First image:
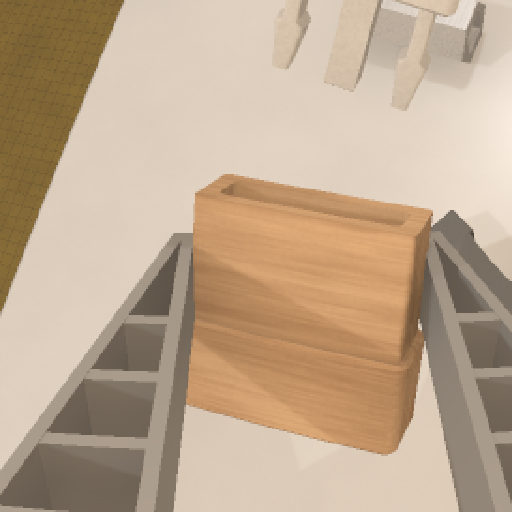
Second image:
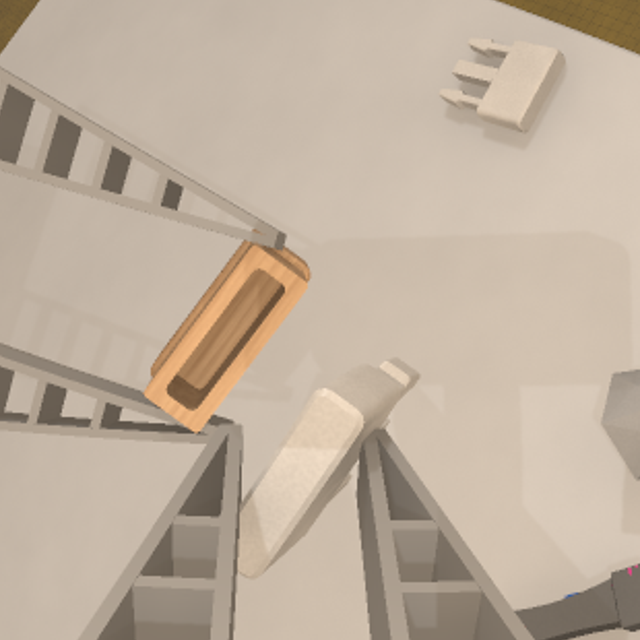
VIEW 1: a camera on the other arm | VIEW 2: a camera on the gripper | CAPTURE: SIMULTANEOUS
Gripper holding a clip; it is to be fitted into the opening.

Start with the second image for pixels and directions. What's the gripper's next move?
Swing the clip's back end 22 degrees to the right, pivoting on its leading end. Turn it 4 degrees clockwise, as seen from its back end. Move the clip 29.9 mm to the left and 14.6 mm toward the top of the picture. Then guide it straight in.
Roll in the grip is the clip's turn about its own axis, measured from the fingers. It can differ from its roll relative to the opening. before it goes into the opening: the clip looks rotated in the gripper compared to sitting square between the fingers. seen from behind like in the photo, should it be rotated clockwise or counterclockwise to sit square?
counterclockwise
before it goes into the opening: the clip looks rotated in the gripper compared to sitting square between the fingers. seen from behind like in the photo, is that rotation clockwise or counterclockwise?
clockwise
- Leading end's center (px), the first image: (342,80)
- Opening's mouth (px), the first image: (314,203)
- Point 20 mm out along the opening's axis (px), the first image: (323,96)
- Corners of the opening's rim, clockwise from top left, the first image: (217,193), (235,181), (412,212), (401,227)
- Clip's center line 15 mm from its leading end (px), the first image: (358,19)
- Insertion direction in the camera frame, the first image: [-0.07, 0.99, 0.14]
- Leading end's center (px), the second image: (369,423)
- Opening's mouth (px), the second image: (225,340)
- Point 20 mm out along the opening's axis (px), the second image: (220,356)
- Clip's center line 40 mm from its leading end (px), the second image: (299,477)
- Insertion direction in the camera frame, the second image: [0.00, 0.01, 1.00]
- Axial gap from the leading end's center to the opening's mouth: 16.2 mm
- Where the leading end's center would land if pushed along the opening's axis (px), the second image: (362,405)
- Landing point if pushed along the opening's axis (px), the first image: (336,154)
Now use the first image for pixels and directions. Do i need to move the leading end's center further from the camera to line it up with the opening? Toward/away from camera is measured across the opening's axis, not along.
No
